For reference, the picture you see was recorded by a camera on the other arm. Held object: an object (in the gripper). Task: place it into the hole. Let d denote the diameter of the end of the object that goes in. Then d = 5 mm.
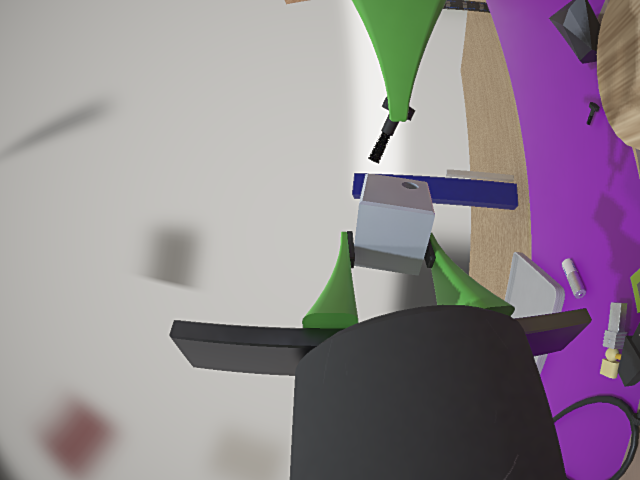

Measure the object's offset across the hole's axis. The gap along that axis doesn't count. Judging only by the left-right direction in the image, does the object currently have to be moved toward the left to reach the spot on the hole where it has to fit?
No
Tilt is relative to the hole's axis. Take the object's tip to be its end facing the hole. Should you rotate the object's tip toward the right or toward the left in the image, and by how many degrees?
Toward the right, 18°
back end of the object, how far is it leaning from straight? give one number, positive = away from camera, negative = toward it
+13°
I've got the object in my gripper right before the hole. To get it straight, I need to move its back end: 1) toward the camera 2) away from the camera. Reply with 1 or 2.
1
